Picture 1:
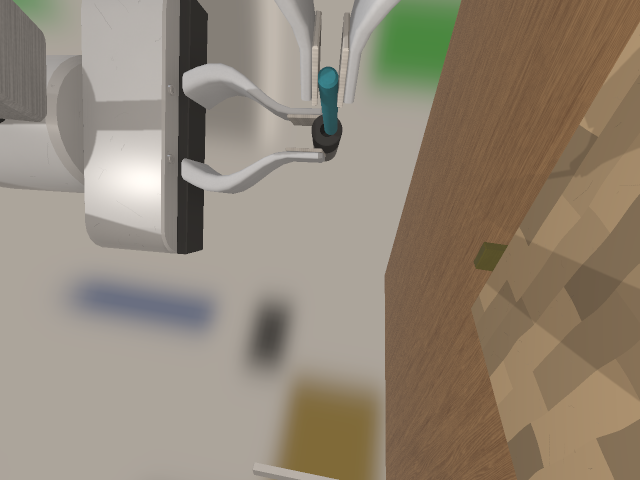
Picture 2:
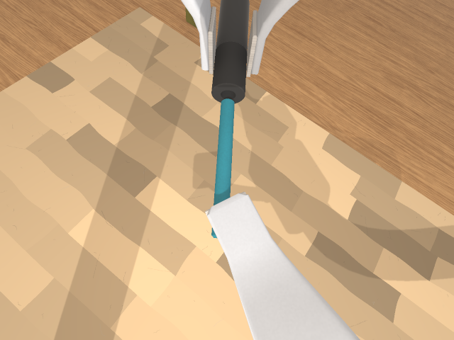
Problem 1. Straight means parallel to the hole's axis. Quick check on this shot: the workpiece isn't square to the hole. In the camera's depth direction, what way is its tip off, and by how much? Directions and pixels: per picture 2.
Away from the camera, 3°
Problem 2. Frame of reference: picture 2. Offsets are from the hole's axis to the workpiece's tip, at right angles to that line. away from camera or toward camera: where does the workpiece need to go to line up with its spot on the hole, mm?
toward camera, 1.8 mm
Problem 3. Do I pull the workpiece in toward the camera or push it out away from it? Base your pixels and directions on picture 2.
Pull it in toward the camera, 1.8 mm.
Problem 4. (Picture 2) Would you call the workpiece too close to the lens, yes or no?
No
